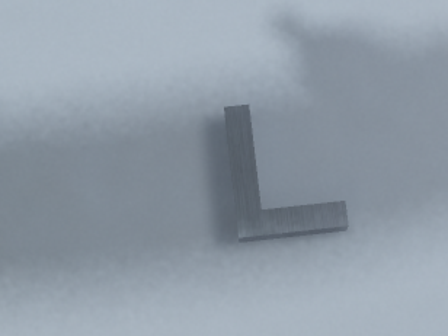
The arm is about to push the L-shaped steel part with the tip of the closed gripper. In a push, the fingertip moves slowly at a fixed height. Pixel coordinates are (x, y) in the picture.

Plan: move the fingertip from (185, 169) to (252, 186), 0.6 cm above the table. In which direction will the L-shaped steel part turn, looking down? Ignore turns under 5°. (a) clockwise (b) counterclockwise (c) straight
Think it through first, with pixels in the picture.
In the picture, it goes mostly right.
The center of mass is at (266, 191).
The push's line passes through the center of mass.
Pushing right, through the center of mass, slides it with almost no turn.
Answer: c
